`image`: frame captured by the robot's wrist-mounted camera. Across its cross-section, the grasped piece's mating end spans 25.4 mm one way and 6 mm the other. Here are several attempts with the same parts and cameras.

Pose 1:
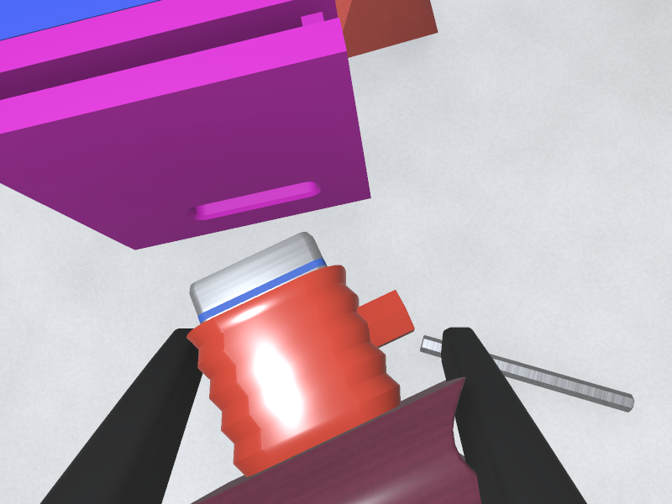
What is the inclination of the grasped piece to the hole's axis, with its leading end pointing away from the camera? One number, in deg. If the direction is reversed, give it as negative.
3.3
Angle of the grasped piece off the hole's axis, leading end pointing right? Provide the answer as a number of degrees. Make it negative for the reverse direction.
-13.4
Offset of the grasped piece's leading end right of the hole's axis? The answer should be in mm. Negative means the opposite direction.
-2.4
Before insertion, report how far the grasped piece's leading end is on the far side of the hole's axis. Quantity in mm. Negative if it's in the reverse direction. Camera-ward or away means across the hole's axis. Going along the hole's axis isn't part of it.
-4.9
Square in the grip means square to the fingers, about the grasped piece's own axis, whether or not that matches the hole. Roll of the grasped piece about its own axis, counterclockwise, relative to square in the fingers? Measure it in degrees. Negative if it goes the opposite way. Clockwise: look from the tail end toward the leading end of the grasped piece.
6.1
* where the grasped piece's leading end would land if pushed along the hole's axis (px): x=240, y=194

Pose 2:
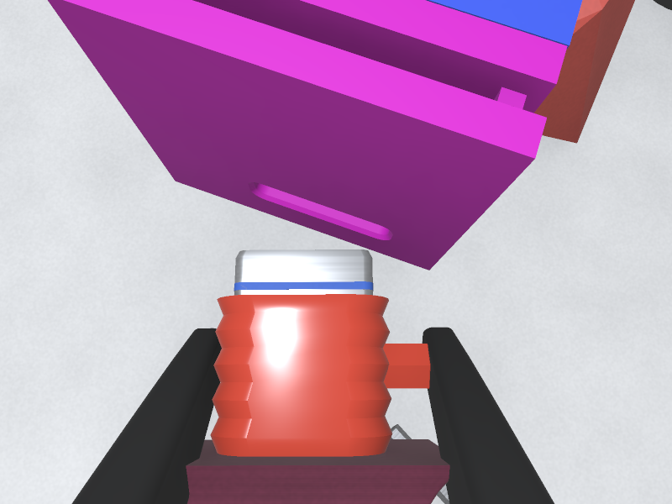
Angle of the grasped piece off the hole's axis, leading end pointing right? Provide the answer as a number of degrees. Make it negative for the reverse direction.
-19.7
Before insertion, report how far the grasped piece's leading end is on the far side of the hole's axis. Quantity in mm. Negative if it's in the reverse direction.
4.6
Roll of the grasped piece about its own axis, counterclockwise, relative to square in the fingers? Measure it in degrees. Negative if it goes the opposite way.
0.0
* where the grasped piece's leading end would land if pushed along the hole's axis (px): x=317, y=218

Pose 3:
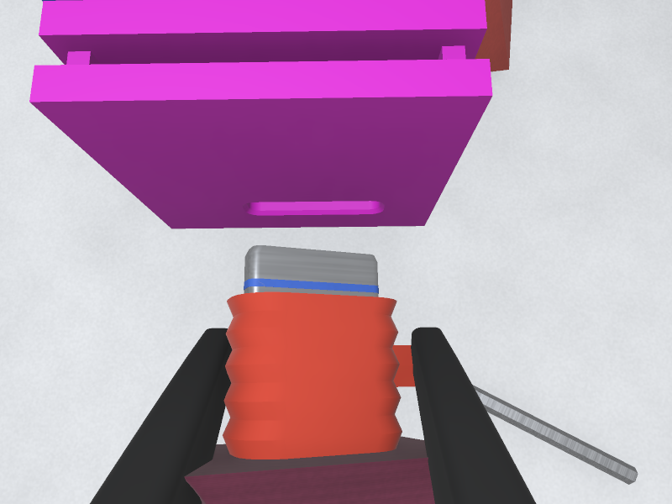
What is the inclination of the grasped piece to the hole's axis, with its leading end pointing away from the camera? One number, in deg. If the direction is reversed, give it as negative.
0.0
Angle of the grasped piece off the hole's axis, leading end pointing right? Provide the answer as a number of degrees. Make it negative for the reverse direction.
-0.4
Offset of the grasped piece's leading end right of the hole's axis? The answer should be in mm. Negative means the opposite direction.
-0.1
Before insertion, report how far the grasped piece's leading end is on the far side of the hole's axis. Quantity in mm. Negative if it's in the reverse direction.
-3.1
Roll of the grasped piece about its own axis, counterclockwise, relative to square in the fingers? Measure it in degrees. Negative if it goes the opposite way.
-23.6
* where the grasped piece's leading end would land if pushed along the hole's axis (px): x=313, y=203

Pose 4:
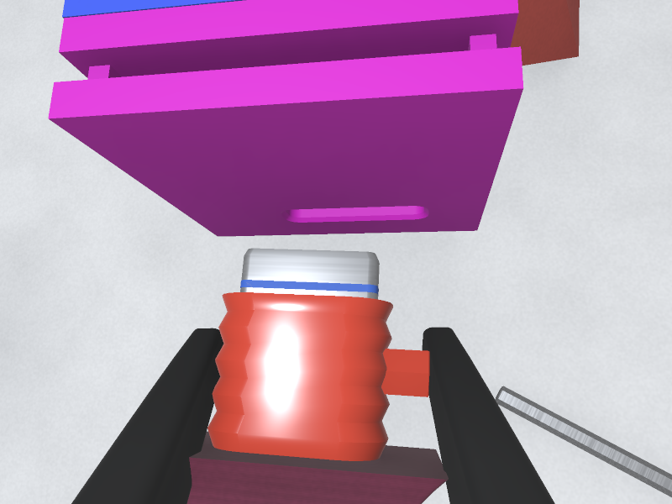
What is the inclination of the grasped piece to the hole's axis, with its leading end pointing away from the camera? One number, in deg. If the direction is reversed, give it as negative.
-0.2
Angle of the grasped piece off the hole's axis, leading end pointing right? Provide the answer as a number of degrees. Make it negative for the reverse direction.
2.3
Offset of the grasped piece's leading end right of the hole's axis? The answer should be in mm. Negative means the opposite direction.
-7.8
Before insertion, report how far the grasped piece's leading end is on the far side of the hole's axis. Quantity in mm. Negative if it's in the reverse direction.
1.1
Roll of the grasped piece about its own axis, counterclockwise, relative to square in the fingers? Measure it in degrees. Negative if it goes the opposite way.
6.6
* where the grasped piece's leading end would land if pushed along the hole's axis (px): x=313, y=215

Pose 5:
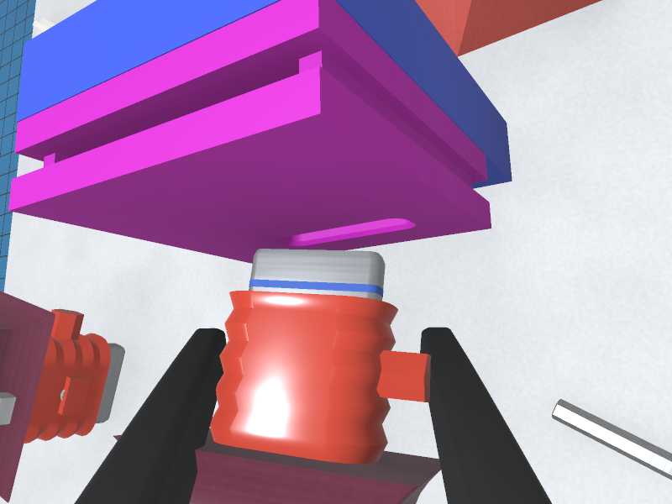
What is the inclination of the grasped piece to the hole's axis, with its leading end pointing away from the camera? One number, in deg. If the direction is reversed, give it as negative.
1.9
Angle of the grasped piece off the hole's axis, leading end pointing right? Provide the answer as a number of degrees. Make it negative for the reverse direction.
7.3
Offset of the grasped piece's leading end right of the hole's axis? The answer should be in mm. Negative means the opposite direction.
-4.5
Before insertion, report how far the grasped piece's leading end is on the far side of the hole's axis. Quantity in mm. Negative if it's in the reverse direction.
2.8
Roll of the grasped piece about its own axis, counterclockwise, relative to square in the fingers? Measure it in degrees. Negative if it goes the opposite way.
17.6
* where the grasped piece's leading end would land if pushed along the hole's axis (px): x=318, y=237

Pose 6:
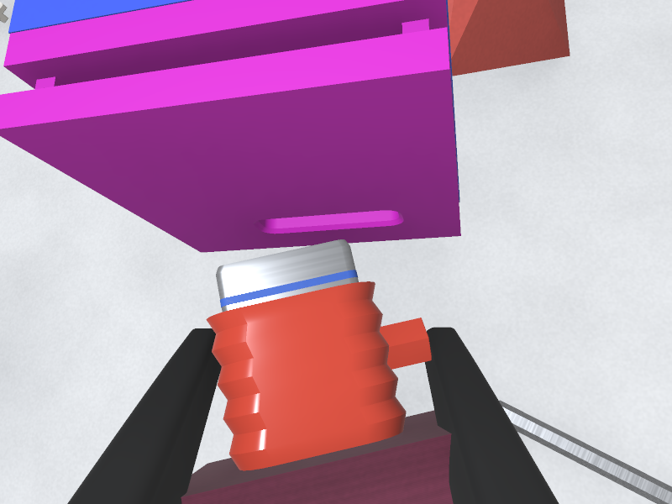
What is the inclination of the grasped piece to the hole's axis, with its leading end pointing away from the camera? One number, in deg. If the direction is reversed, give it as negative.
-2.9
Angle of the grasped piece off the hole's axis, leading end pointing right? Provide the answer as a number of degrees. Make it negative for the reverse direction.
-13.2
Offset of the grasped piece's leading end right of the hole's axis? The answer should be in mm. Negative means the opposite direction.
-8.2
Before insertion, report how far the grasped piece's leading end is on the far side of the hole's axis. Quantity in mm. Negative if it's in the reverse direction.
3.7
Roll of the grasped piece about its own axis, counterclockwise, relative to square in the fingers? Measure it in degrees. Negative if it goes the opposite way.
-0.4
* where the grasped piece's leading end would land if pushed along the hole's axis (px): x=283, y=227

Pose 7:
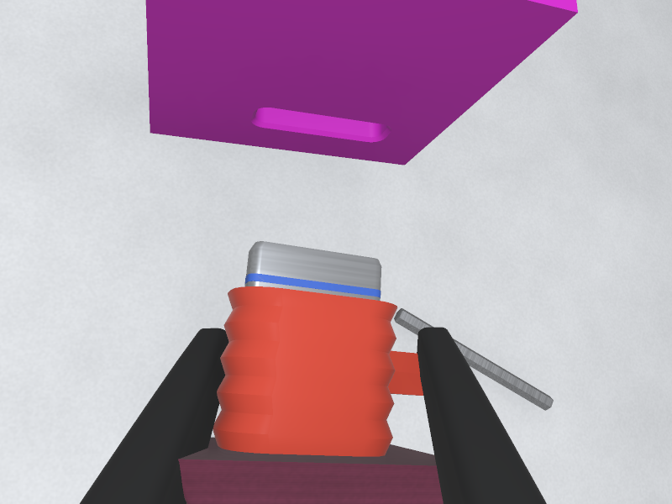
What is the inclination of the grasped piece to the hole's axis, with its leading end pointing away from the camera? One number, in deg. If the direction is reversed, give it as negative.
1.4
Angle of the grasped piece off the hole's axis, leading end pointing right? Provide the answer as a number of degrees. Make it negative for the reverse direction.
3.9
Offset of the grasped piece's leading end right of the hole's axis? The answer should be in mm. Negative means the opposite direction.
-1.0
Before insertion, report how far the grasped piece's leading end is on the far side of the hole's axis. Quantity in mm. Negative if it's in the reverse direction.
1.8
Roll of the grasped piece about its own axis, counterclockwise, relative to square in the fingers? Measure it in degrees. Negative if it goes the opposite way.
-20.1
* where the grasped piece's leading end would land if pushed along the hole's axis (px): x=317, y=130

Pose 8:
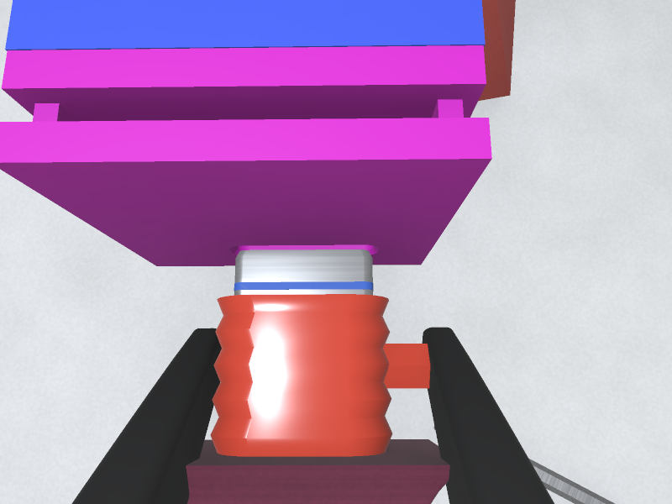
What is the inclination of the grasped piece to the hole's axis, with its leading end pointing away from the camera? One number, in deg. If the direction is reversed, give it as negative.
0.0
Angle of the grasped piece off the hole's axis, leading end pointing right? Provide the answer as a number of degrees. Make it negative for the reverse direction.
0.0
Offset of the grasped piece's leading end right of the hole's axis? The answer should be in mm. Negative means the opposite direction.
0.0
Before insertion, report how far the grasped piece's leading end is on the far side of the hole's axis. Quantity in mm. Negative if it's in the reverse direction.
0.0
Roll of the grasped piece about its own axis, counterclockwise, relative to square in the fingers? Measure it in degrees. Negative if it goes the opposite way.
0.0
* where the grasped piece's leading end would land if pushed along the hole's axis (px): x=304, y=250
